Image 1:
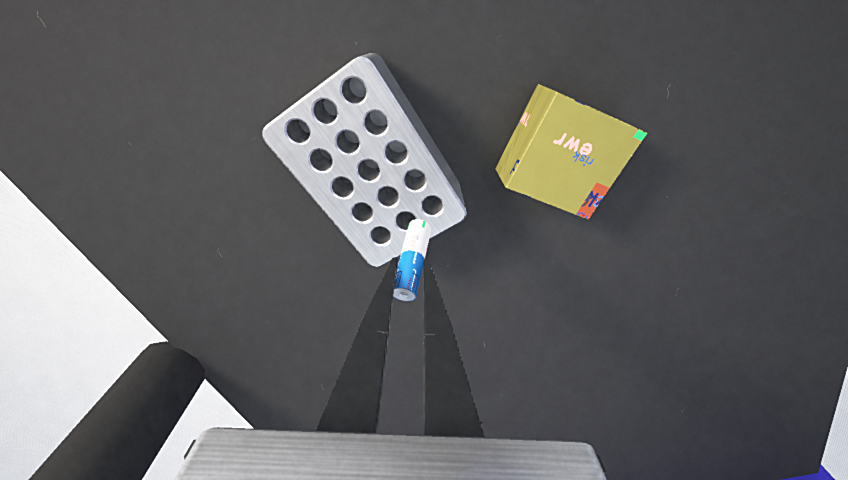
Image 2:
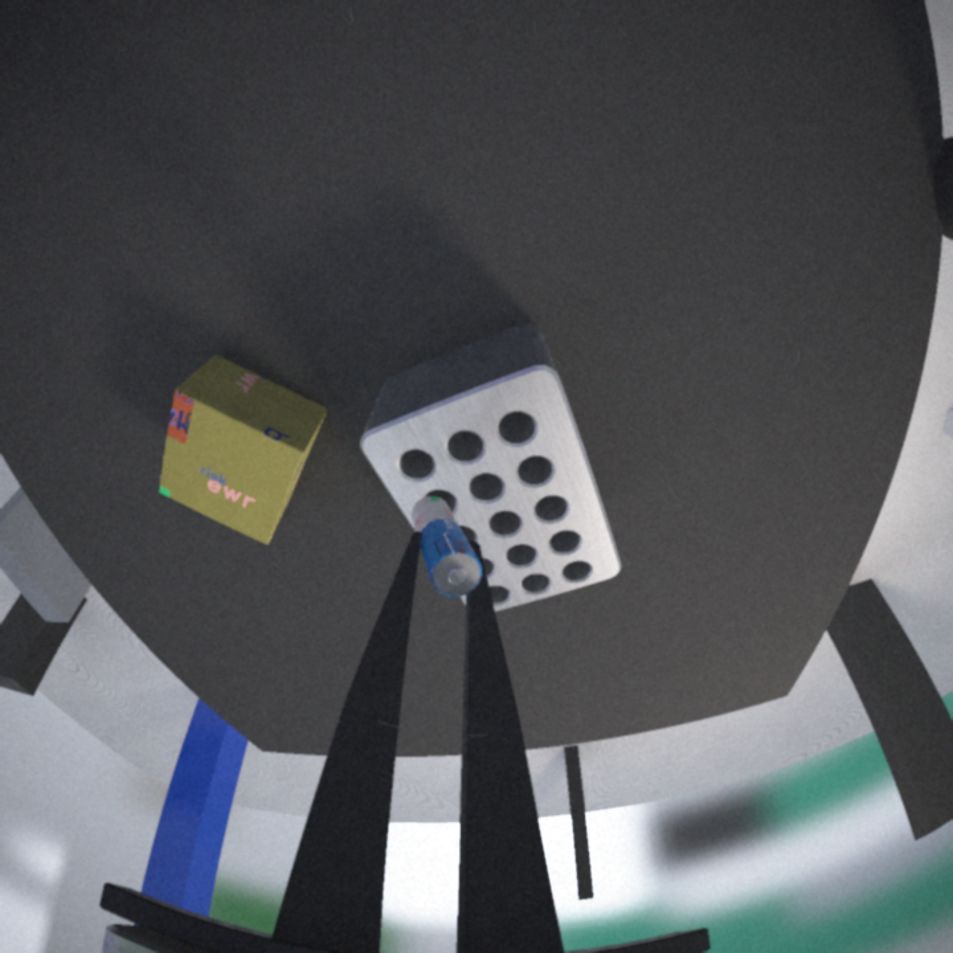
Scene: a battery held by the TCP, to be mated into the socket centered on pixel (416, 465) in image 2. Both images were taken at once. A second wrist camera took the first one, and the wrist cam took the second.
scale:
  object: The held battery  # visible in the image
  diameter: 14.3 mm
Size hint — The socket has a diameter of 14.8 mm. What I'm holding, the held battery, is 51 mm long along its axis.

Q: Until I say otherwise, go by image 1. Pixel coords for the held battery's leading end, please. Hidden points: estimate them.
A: [420, 226]

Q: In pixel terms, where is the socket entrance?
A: [432, 206]

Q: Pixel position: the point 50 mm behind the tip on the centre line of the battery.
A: [403, 294]

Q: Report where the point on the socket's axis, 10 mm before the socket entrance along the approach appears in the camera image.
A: [432, 212]

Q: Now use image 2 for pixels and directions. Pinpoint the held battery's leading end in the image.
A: [430, 514]

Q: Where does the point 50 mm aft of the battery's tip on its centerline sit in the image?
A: [456, 574]

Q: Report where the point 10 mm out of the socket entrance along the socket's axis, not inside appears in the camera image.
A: [413, 479]

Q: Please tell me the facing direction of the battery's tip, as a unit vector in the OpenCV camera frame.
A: [-0.24, -0.27, 0.93]

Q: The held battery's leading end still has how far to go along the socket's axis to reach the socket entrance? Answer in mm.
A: 30.6 mm

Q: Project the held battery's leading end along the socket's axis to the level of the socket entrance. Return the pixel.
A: [436, 467]

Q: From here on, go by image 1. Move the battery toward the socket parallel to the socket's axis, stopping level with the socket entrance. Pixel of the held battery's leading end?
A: [420, 206]

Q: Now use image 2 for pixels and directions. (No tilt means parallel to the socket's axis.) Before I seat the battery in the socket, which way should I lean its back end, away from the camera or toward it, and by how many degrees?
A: Away from the camera, by 22 degrees.

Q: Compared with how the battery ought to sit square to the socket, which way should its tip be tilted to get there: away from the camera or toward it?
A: Toward it

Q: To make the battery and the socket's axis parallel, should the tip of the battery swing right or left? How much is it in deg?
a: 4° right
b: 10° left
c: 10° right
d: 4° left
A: c

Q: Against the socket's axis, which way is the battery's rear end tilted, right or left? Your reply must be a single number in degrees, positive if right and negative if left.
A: 10

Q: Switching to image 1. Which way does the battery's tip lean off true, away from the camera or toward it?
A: Toward

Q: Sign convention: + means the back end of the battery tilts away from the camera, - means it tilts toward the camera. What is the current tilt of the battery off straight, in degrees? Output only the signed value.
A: +22
